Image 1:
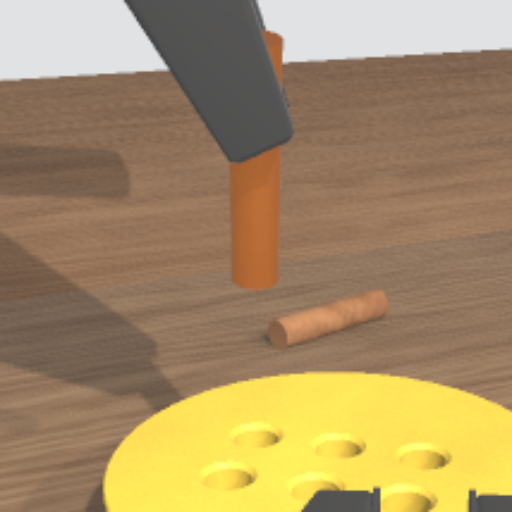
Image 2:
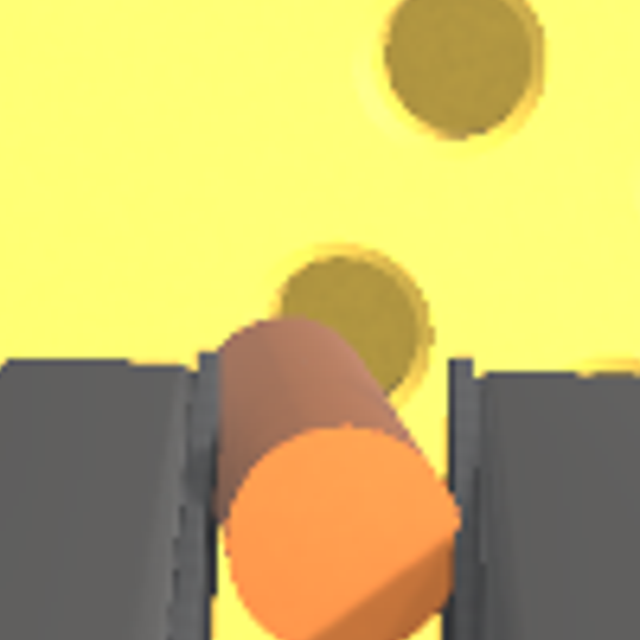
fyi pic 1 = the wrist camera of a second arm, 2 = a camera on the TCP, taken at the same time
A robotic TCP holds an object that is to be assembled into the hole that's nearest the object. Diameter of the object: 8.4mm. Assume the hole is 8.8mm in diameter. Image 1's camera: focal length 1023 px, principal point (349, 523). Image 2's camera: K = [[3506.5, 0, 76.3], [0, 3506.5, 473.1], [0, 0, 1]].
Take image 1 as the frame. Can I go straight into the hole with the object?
No. Tilt the object's tail end 11° further from the camera, pivoting on its leading end. Move the object 0.9 mm to the left and 1.2 mm further from the camera. Then push it straight in.
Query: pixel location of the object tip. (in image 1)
(255, 277)
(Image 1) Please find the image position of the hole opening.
(256, 435)
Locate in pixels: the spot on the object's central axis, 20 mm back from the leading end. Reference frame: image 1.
(255, 168)
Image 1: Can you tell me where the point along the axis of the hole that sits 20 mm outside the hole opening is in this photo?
(252, 338)
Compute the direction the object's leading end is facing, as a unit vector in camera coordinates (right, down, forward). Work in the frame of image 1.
[-0.06, 0.73, 0.68]
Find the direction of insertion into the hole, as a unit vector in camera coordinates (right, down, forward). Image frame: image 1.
[-0.01, 0.85, 0.53]
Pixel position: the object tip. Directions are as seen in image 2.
(284, 405)
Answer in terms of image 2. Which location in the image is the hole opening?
(338, 336)
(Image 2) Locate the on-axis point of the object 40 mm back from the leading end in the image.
(342, 542)
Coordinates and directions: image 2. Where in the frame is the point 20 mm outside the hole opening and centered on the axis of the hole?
(290, 386)
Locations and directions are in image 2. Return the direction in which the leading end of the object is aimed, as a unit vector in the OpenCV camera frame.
[0.01, -0.14, 0.99]
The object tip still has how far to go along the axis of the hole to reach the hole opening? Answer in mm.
32.0 mm
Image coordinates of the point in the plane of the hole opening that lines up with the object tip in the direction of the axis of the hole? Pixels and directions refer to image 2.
(361, 322)
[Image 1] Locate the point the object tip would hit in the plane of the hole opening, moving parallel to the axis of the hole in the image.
(260, 438)
